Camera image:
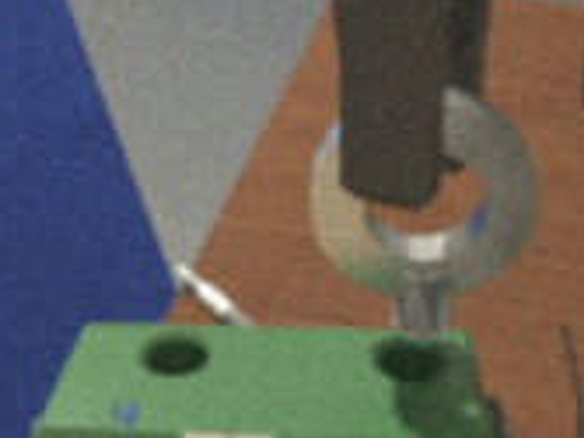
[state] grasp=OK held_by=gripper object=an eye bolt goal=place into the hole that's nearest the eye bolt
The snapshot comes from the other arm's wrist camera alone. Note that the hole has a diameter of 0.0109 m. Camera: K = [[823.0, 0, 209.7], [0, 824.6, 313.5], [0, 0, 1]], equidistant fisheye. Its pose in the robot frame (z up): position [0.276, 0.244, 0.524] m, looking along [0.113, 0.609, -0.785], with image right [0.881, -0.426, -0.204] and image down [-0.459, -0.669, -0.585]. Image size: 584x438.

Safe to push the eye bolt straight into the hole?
No. Tilt the eye bolt's back end 2° right and 8° away from the camera, pivoting on its tip. Move the eye bolt 2 mm left and 4 mm toward the camera. Then push it straight in.
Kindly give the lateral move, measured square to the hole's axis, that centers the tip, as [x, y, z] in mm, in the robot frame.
[-3.5, -2.1, 1.6]
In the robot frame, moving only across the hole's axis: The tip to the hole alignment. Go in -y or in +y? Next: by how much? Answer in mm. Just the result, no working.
2 mm -y
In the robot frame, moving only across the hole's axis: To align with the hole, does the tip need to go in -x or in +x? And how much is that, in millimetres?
4 mm -x
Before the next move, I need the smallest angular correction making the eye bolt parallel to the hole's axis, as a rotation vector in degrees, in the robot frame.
[-5, 6, 0]
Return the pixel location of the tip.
(422, 321)
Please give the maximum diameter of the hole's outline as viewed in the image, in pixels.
66
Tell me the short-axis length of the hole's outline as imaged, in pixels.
39
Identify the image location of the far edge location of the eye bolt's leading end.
(423, 302)
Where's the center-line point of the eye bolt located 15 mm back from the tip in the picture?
(424, 245)
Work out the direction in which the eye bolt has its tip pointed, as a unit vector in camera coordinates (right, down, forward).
[0.14, 0.77, 0.63]
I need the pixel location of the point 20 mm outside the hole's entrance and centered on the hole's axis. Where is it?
(417, 247)
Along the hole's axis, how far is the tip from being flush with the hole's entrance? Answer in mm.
5 mm
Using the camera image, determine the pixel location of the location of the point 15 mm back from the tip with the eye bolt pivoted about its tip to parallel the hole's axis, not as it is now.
(428, 238)
